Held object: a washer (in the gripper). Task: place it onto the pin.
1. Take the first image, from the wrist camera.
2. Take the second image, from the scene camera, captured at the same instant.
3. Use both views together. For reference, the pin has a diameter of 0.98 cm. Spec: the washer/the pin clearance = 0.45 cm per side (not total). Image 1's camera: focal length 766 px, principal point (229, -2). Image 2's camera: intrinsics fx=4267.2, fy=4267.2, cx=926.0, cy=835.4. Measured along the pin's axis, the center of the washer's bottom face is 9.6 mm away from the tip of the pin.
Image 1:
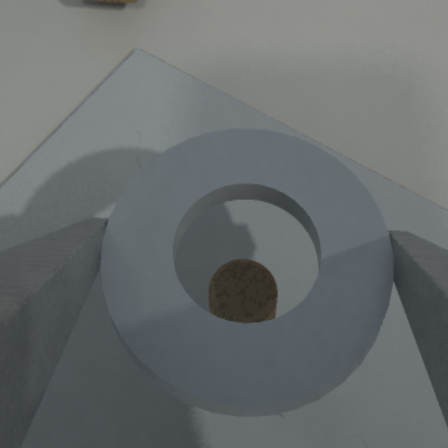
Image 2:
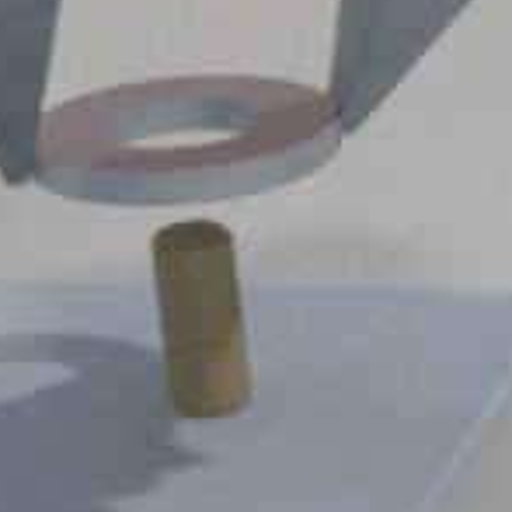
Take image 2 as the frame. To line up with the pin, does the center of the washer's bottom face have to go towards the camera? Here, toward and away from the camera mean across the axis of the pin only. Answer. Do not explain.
no
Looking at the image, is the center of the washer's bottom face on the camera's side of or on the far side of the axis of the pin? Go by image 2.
camera's side
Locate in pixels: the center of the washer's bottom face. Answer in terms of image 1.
(246, 263)
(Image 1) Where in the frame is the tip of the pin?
(243, 288)
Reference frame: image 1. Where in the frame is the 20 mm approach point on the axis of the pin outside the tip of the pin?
(245, 217)
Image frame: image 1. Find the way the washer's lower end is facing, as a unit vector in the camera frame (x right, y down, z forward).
[0.00, 0.71, 0.71]
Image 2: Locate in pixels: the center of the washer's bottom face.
(185, 155)
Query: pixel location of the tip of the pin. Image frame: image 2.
(190, 230)
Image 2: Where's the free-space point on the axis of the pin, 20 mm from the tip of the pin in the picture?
(170, 69)
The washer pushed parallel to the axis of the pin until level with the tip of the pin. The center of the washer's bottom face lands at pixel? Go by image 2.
(195, 232)
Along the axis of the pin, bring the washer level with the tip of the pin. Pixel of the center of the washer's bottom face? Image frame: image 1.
(245, 295)
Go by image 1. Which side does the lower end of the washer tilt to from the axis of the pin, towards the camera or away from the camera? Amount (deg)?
towards, 0.1 deg
